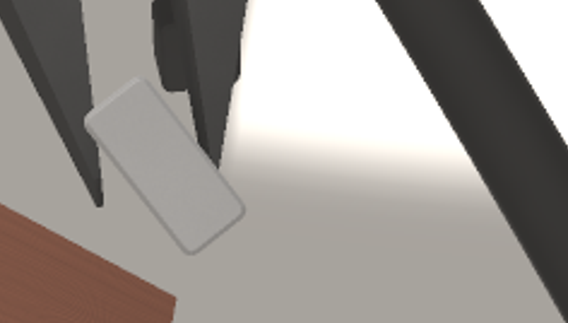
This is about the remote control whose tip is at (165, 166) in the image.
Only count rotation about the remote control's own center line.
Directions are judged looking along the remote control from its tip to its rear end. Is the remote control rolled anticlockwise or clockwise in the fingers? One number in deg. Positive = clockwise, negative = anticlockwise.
-32
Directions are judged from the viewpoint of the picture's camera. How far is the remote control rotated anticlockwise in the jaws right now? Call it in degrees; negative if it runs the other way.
32
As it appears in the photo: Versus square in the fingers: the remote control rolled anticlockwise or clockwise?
Anticlockwise
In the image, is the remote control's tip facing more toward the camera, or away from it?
Toward
